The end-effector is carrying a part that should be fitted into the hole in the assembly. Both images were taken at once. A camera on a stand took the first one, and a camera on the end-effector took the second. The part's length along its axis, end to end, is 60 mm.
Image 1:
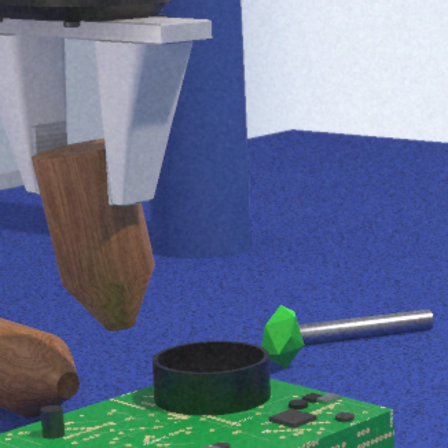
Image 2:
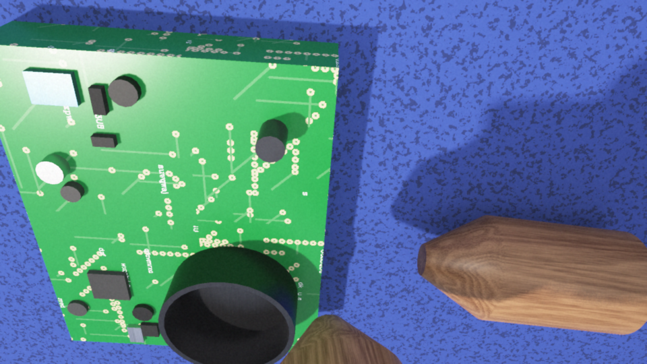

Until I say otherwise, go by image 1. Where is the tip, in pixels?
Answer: (121, 326)

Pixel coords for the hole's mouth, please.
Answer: (211, 356)

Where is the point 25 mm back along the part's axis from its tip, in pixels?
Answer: (104, 253)

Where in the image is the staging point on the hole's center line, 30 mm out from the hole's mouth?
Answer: (207, 267)

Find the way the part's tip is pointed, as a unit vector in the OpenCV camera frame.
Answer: [0.16, 0.95, 0.28]

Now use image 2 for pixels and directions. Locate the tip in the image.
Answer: (327, 328)

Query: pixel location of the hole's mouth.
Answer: (226, 330)

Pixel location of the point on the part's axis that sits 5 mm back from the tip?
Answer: (329, 343)

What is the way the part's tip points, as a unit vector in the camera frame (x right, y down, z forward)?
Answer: [-0.11, -0.46, 0.88]

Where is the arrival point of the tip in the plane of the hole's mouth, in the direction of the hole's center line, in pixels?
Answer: (327, 301)

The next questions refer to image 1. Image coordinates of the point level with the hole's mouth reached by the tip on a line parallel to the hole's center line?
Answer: (122, 351)

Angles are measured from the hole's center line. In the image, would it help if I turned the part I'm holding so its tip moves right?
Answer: No

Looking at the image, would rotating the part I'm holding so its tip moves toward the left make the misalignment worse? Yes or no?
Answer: No

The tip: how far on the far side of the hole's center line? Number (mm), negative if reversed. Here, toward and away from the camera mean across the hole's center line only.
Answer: 11

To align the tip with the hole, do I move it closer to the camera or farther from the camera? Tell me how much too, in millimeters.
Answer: 11 mm closer
